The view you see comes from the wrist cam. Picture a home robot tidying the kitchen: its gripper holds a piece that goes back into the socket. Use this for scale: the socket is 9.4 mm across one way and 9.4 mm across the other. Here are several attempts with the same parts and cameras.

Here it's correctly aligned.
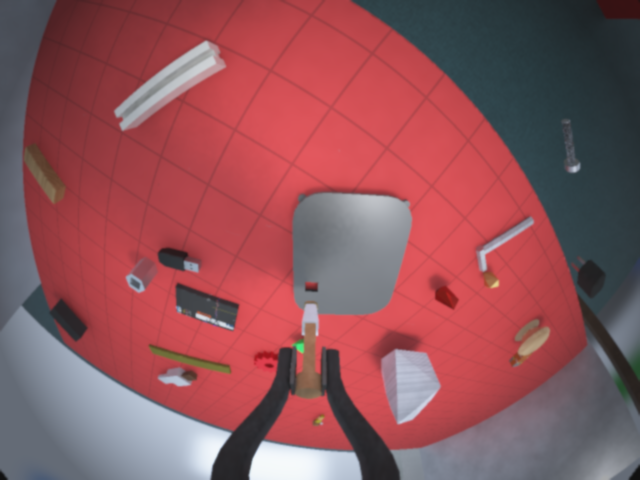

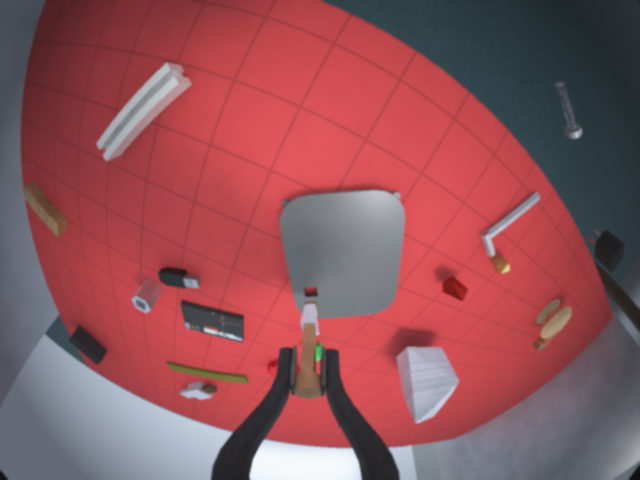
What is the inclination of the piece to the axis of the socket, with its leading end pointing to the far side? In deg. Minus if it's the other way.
0
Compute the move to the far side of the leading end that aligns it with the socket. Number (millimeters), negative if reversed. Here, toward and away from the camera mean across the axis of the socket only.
0.1

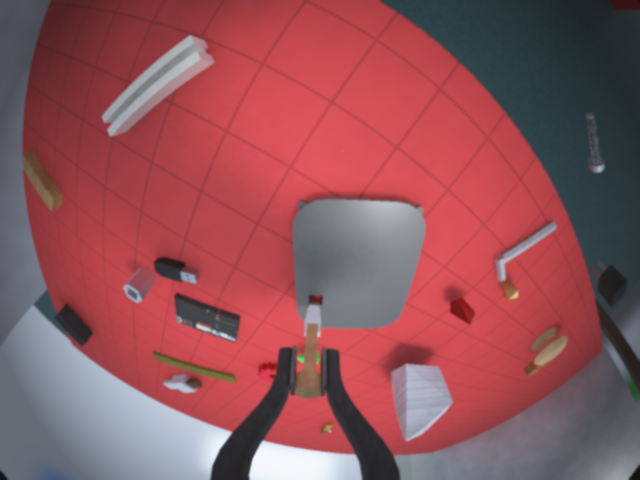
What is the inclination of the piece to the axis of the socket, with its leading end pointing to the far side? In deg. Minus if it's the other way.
2
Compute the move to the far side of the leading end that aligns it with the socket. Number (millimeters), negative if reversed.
-3.7

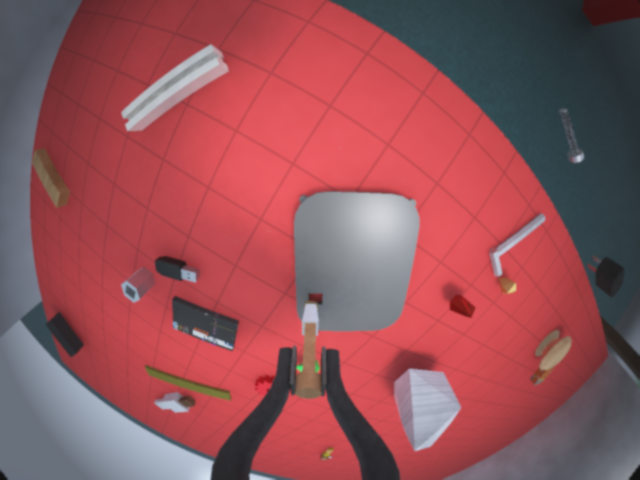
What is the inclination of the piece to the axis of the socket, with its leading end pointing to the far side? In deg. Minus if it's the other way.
-9
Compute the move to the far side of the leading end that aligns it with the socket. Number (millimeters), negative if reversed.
-3.1

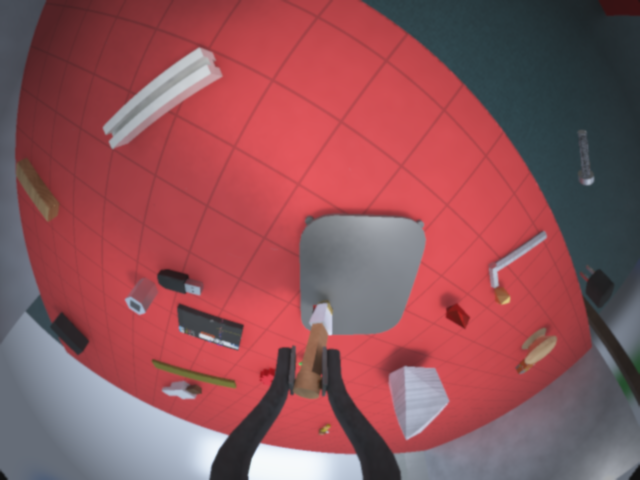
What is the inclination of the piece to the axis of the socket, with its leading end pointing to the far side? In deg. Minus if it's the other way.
-2
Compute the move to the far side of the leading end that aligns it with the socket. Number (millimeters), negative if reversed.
8.2

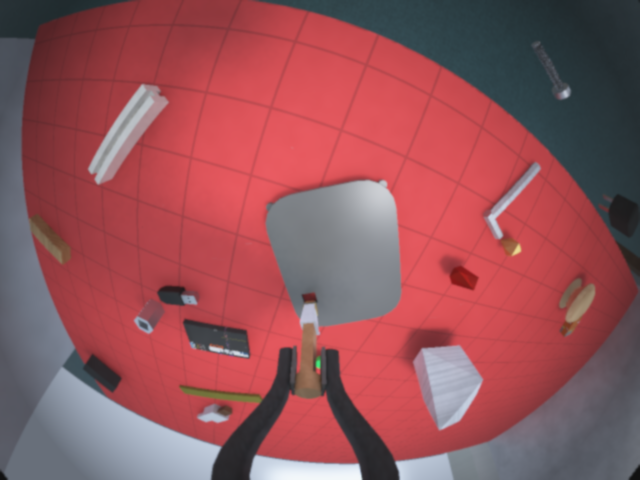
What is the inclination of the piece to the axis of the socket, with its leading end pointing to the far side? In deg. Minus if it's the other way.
-4
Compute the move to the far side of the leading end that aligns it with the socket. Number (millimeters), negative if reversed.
-2.5
